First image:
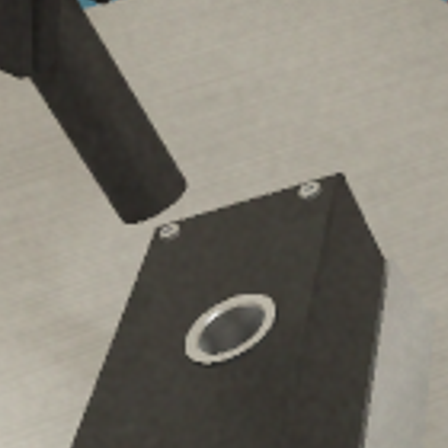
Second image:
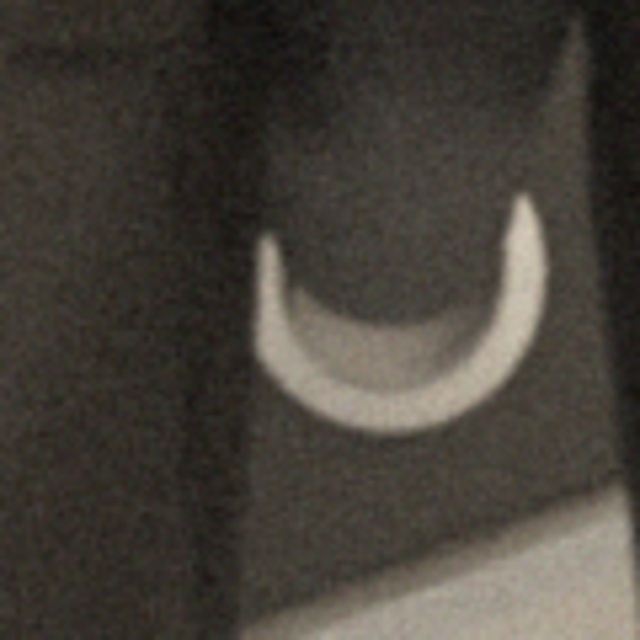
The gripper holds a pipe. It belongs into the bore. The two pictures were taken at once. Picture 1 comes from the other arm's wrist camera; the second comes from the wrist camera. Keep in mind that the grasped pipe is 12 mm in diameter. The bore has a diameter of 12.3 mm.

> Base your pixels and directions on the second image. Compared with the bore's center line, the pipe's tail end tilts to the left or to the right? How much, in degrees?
2 degrees right
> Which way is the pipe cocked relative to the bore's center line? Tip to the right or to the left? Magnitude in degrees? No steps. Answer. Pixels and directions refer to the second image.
2 degrees left
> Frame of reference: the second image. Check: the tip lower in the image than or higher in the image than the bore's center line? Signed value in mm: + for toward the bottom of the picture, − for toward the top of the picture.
-0.1
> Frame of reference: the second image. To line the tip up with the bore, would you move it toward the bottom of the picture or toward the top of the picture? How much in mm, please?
0.1 mm down
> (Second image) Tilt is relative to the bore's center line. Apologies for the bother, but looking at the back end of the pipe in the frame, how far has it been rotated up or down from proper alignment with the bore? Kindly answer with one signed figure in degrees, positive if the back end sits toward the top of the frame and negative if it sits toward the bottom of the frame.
+3°
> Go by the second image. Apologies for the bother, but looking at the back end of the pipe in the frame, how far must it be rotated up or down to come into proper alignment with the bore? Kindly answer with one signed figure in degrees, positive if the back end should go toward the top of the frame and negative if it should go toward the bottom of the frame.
-3°
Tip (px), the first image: (153, 200)
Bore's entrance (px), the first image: (229, 327)
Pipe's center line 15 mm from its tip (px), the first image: (104, 121)
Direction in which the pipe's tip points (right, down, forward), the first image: [0.45, 0.75, 0.48]
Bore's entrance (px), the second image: (391, 269)
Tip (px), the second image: (389, 198)
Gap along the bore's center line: 27.2 mm
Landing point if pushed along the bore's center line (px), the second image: (391, 267)
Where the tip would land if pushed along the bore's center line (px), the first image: (229, 327)
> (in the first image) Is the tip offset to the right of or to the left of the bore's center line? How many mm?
0.1 mm left
